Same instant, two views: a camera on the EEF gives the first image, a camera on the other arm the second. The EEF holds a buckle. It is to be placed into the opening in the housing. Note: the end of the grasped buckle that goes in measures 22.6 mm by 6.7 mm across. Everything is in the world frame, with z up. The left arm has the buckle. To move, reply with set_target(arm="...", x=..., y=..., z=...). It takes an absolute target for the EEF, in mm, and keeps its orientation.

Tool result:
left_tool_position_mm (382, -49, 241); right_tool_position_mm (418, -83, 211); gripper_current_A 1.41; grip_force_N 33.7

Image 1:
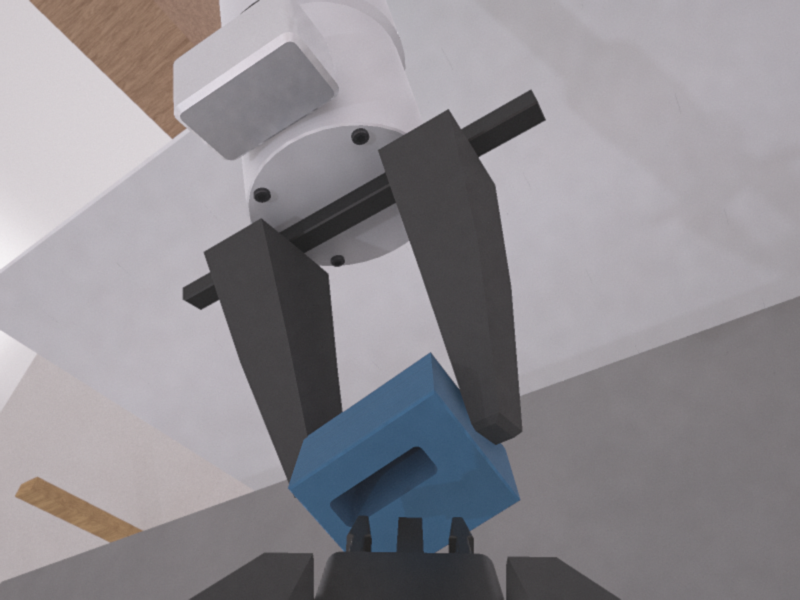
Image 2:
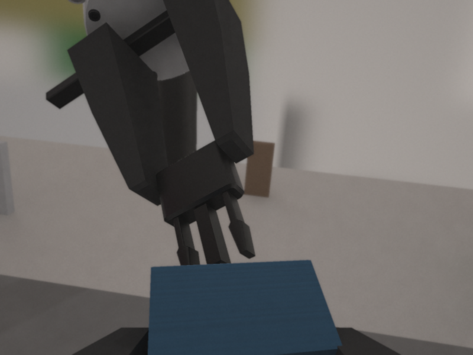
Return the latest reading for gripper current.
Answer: 1.41 A
